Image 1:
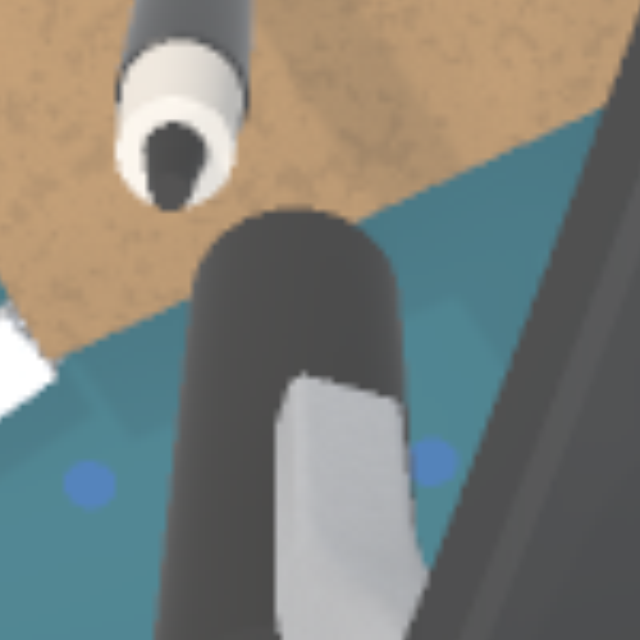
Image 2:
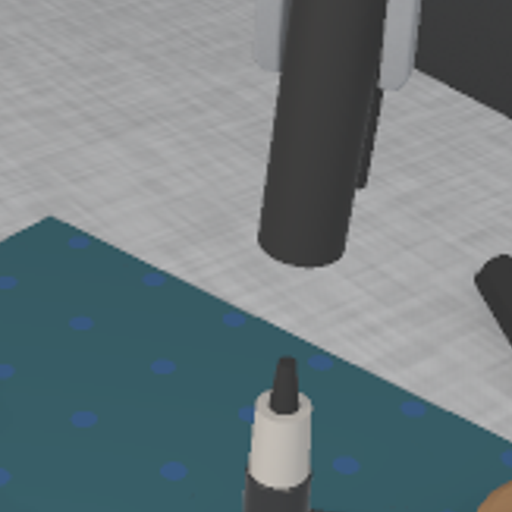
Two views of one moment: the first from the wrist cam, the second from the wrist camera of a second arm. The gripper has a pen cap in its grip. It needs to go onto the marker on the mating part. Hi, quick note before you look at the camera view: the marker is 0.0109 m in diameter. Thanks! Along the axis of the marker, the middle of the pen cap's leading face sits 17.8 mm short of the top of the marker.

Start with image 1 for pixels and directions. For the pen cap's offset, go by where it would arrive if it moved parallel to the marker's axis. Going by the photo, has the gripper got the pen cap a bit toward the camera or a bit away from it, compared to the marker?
A bit away from the camera, 1 mm.
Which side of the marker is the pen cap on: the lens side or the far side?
the far side
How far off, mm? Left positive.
-10 mm
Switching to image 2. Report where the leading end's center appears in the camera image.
[300, 244]
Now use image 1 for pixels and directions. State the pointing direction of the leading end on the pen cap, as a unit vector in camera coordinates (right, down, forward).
[0.02, -0.39, 0.92]
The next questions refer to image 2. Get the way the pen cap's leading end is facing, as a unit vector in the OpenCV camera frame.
[-0.11, 0.82, 0.56]
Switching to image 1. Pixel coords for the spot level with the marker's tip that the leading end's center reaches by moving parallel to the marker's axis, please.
[293, 213]
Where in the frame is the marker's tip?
[169, 192]
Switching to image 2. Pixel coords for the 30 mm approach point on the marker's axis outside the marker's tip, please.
[298, 211]
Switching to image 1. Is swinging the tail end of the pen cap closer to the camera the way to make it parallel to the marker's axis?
yes
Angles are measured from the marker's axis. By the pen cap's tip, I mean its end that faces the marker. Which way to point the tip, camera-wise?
Away from the camera.
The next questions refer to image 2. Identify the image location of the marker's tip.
[287, 361]
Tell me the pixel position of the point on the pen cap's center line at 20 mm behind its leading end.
[317, 141]
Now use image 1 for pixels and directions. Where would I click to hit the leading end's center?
[295, 301]
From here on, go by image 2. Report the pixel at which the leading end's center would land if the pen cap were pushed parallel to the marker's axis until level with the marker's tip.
[294, 329]
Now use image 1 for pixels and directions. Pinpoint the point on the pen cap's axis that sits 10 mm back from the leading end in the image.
[294, 367]
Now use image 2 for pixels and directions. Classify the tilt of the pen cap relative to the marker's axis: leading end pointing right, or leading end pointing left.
left
